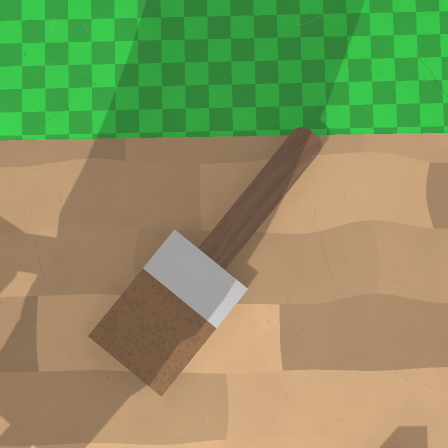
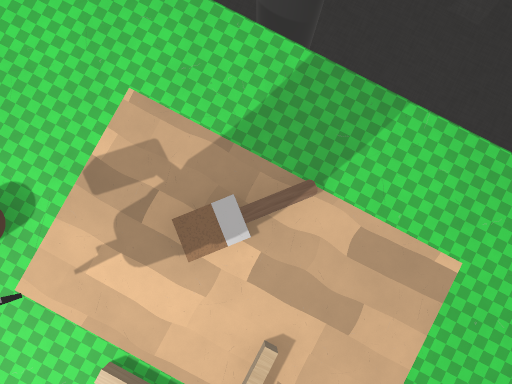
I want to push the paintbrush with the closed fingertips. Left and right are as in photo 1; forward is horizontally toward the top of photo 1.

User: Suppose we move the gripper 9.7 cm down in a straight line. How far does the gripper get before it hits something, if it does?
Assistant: About 5.9 cm
